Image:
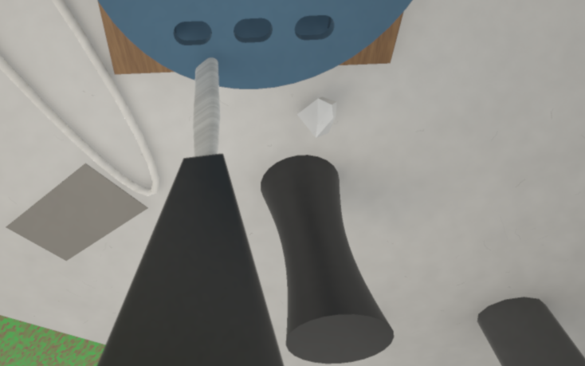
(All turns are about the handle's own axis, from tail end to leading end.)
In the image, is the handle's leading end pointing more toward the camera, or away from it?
away
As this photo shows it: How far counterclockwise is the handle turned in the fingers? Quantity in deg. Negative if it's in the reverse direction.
+31
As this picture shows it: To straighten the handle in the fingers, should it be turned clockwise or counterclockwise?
clockwise
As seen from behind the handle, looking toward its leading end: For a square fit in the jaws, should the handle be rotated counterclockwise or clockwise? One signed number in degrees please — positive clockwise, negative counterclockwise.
+31
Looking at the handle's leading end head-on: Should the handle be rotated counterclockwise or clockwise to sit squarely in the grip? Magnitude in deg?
31 degrees counterclockwise
